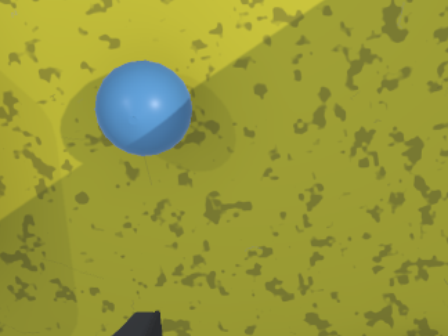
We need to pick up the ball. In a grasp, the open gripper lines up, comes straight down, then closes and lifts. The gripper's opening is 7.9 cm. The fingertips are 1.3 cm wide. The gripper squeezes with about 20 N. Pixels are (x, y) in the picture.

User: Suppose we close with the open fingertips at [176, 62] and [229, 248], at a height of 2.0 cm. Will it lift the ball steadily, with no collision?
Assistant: No.
